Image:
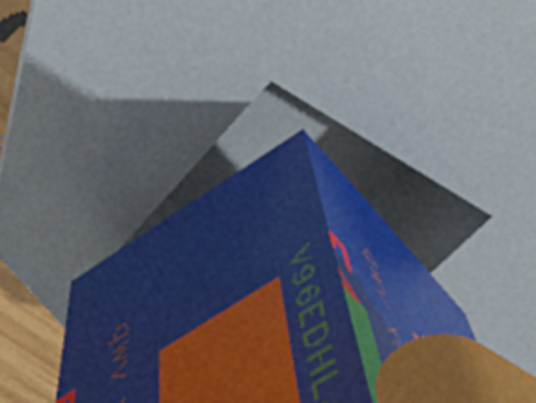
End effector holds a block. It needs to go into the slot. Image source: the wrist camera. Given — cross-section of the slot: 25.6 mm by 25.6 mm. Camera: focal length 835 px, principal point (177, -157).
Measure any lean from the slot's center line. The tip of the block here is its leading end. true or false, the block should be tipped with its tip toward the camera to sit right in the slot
true

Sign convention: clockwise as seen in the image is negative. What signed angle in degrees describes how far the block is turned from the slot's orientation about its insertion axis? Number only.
-16

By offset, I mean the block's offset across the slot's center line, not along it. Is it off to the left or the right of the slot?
left

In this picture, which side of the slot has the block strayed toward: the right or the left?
It has strayed toward the left.

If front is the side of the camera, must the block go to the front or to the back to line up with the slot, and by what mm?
To the front, 1.2 mm.

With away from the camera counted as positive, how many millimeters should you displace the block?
-1.2 mm

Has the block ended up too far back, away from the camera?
Yes
